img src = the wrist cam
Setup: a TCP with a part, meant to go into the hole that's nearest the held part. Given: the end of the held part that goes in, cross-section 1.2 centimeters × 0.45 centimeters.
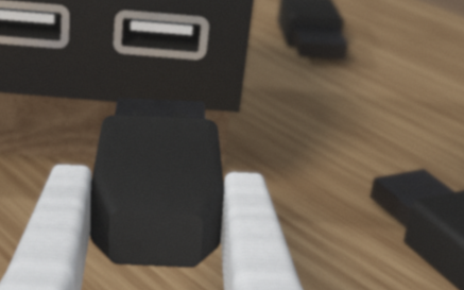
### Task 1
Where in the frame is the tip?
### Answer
[160, 114]
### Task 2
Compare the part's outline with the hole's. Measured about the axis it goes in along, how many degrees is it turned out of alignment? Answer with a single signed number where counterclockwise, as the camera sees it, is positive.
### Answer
+2 degrees
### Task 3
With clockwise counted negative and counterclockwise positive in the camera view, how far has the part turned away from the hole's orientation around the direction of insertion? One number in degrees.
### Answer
+2°
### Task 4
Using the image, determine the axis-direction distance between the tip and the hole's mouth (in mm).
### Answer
23
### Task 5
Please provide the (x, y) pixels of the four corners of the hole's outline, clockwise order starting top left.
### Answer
[122, 17], [201, 23], [198, 52], [120, 46]
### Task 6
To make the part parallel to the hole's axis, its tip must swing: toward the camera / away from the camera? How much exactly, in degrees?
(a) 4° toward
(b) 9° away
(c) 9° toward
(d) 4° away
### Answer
a
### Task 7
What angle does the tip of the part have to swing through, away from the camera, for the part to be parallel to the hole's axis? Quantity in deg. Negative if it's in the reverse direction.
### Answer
-4
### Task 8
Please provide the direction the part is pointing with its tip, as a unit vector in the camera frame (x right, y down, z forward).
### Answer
[0.03, -0.39, 0.92]
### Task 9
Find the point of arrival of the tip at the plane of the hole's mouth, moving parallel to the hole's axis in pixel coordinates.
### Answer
[164, 50]
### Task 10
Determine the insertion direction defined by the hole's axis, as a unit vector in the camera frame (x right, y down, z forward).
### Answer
[0.04, -0.46, 0.89]
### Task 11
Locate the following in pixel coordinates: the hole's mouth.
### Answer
[160, 35]
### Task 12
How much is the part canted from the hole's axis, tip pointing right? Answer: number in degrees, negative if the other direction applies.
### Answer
-1
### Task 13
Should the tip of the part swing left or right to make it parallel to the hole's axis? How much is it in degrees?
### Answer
1° right
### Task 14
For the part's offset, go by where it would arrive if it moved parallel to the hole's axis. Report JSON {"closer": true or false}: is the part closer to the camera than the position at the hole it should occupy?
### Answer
{"closer": false}
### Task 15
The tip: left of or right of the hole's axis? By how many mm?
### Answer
1 mm right
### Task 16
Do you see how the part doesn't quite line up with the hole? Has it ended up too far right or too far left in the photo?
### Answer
It's ended up too far right.
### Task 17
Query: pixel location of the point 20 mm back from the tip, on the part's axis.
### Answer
[157, 178]
